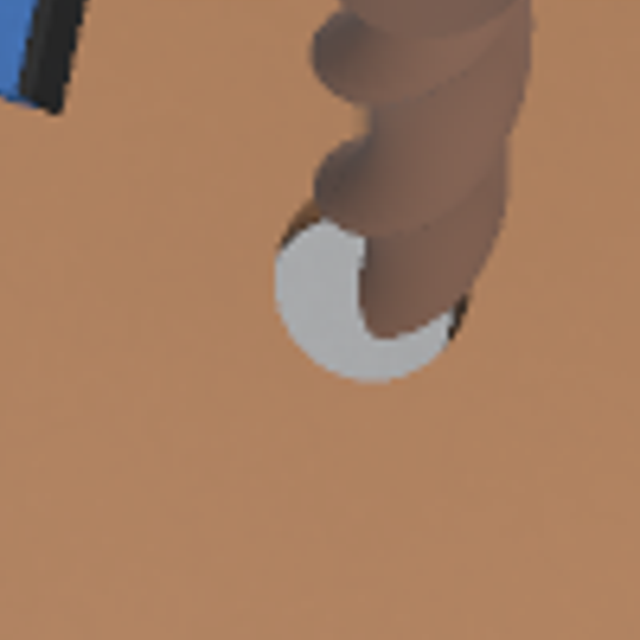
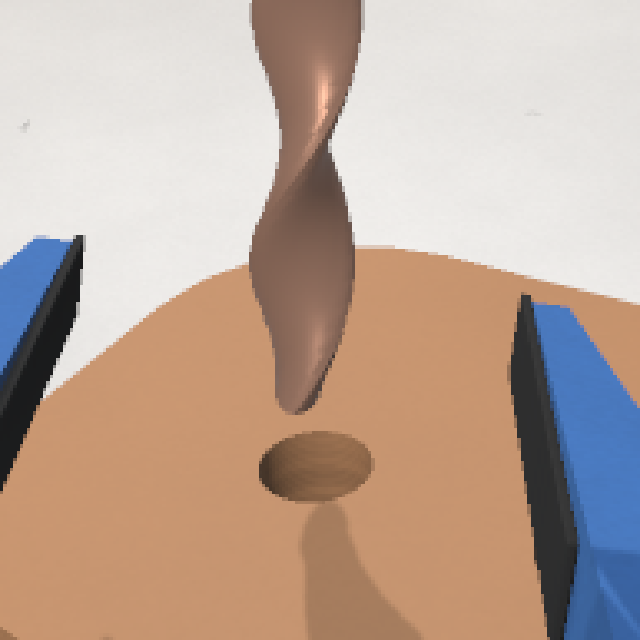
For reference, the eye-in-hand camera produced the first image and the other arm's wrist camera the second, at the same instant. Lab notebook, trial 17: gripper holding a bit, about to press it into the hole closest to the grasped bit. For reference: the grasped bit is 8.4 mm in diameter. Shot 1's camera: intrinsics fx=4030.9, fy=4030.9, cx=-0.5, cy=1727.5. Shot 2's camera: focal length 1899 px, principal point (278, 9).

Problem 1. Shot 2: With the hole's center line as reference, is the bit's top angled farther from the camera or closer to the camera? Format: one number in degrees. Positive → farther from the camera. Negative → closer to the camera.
1

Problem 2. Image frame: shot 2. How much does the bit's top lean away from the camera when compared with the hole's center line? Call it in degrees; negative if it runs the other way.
1

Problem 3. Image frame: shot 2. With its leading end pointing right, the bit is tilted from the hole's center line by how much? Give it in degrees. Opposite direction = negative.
-6

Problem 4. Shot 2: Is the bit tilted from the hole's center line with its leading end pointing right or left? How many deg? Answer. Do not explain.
left, 6°
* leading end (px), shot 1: (406, 249)
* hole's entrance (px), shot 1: (373, 278)
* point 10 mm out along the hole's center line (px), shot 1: (398, 228)
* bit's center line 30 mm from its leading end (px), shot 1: (419, 74)
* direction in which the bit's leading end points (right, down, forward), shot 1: [0.08, -0.14, 0.99]
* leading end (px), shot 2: (298, 385)
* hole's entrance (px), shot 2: (315, 466)
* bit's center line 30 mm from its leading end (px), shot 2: (306, 40)
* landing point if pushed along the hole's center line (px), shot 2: (306, 464)
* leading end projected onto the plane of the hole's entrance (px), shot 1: (386, 286)
